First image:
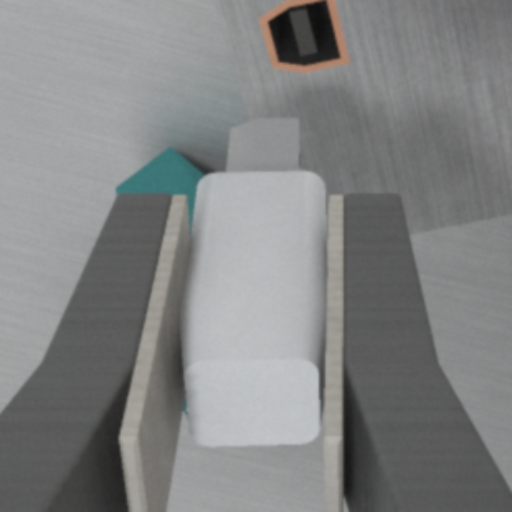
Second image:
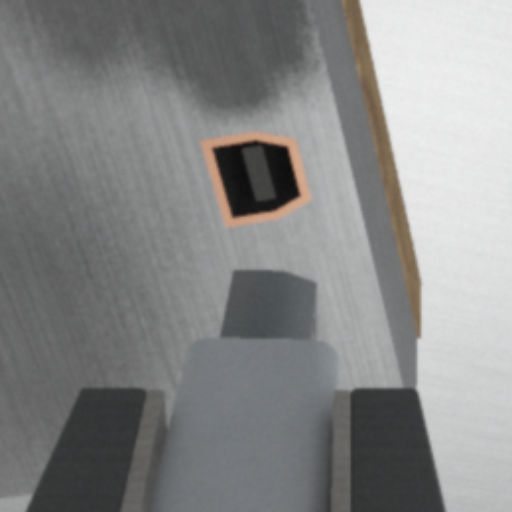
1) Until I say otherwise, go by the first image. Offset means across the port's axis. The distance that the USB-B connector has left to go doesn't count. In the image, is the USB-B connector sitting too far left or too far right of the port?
Left
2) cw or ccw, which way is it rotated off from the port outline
cw
